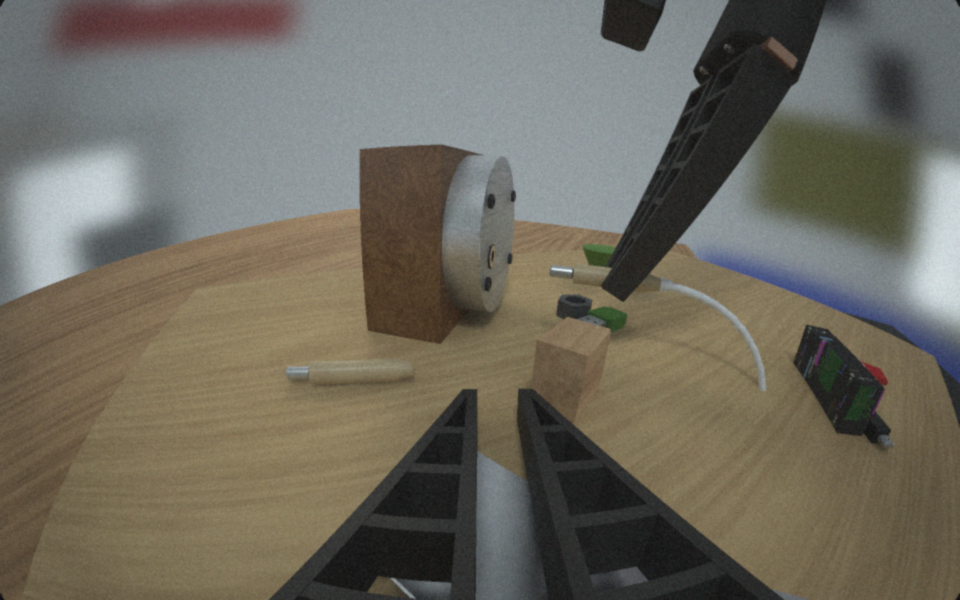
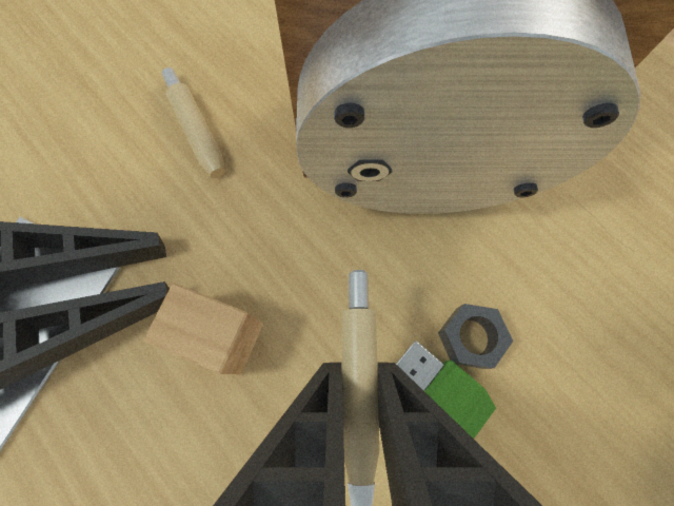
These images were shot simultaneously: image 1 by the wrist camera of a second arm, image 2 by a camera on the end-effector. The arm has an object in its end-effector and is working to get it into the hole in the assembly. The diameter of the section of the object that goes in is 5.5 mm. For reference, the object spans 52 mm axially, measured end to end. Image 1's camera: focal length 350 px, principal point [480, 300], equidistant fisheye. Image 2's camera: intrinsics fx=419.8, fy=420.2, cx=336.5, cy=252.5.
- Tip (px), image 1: [549, 270]
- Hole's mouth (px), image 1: [492, 256]
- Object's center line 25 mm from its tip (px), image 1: [603, 277]
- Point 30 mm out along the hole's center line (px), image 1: [554, 262]
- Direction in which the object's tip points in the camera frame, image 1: [-0.96, -0.12, 0.24]
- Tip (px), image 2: [358, 271]
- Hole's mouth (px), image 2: [369, 172]
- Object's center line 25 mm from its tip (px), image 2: [359, 365]
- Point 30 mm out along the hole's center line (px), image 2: [372, 274]
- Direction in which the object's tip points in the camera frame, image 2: [0.00, -0.96, 0.28]
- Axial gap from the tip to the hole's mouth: 28 mm
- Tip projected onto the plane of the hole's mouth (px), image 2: [356, 177]
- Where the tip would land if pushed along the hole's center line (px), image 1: [490, 264]
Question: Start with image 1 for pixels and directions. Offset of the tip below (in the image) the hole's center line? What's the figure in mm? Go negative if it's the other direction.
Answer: 4
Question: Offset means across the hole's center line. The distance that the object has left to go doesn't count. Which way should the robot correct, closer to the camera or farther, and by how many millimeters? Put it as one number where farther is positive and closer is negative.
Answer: +3 mm
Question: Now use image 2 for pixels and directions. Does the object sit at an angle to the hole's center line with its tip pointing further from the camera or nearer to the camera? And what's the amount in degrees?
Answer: 0°
